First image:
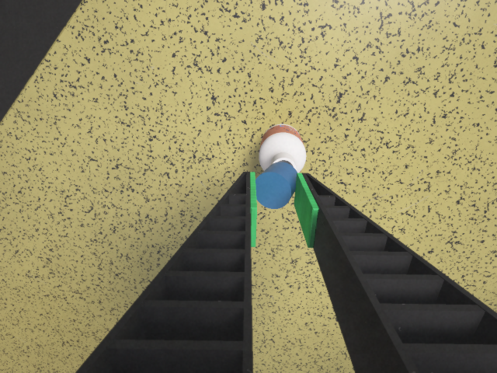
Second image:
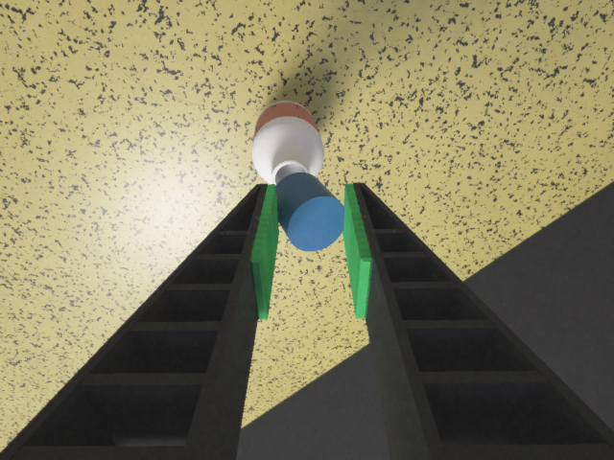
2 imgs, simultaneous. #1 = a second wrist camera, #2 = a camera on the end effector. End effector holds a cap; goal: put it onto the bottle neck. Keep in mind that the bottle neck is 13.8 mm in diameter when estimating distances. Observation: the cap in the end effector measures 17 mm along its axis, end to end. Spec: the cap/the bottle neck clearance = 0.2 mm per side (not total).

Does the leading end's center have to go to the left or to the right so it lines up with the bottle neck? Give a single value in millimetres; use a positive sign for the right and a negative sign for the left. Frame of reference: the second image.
-1.2
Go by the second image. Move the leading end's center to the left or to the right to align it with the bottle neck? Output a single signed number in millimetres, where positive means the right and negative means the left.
-1.2
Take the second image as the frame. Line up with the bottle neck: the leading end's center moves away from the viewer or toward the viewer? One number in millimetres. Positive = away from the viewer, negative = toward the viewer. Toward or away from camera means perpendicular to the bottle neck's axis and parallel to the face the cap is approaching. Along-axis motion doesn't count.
-0.4
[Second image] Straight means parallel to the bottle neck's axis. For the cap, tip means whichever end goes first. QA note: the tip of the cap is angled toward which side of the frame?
Left
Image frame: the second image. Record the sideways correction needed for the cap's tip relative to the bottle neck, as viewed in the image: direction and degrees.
Right, 16.6°
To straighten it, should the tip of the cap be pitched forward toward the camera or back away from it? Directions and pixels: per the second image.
The tip should be pitched back away from the camera.
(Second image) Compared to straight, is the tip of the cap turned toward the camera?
Yes
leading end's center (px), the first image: [281, 178]
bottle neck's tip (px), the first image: [283, 170]
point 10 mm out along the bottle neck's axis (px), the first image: [283, 176]
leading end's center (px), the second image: [296, 198]
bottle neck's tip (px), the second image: [291, 179]
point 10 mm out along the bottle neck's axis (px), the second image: [292, 191]
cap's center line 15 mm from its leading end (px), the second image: [315, 221]
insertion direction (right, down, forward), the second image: [-0.08, -0.54, 0.84]
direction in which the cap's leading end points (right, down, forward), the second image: [-0.37, -0.51, 0.78]
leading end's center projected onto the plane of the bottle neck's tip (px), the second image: [294, 179]
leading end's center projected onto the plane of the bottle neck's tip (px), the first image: [281, 169]
